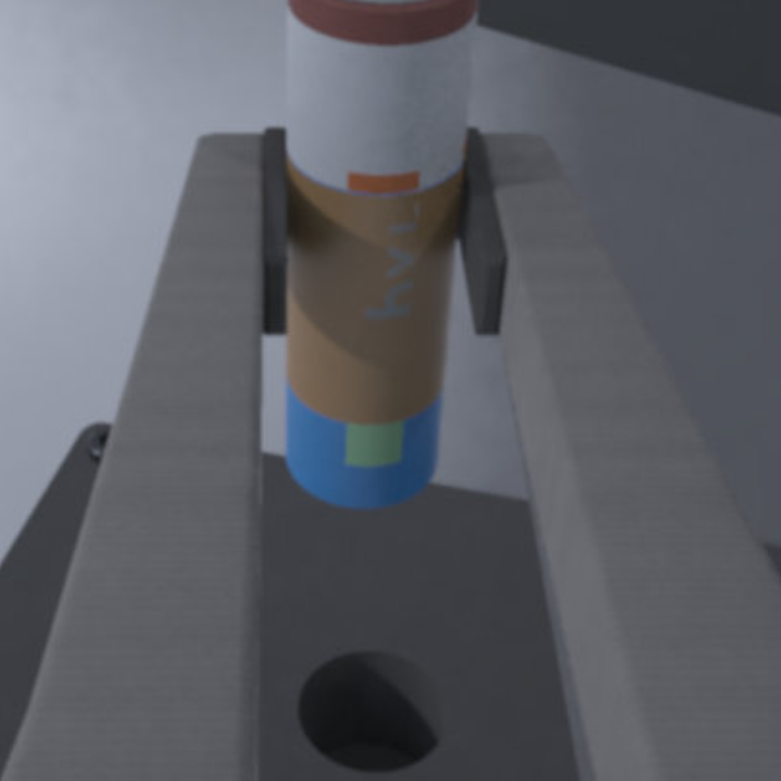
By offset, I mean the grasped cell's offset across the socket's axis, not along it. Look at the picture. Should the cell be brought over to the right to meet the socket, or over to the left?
right

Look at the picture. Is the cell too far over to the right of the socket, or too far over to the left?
left

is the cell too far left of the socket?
yes

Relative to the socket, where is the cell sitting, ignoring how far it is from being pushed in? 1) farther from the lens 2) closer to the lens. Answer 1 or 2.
1

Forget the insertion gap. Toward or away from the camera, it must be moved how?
Toward the camera

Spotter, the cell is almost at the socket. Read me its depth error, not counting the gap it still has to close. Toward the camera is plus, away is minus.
-1.1 mm

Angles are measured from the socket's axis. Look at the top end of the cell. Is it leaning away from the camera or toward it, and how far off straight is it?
Toward the camera, 3.3 degrees

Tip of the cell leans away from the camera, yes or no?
Yes

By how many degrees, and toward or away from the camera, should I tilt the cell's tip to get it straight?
3.3 degrees, toward the camera.
